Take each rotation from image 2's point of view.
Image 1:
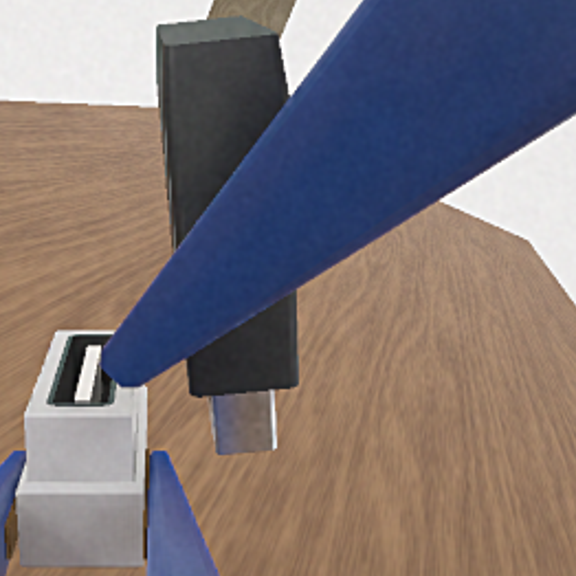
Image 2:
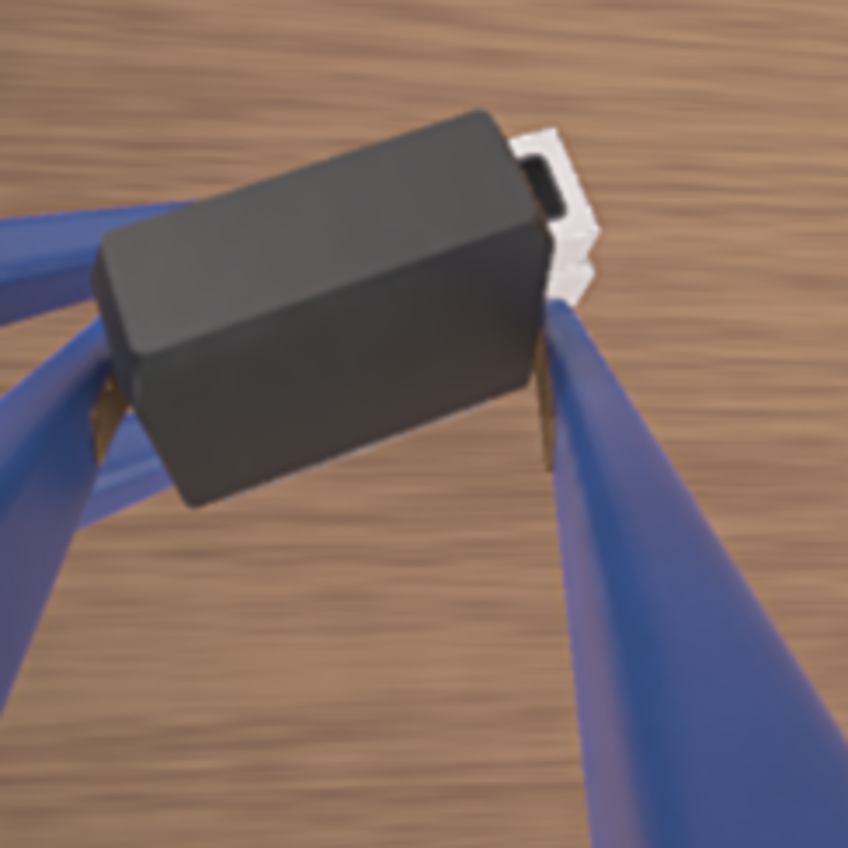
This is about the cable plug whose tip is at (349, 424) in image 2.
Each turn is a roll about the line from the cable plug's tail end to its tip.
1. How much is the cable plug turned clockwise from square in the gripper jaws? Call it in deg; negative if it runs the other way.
-22
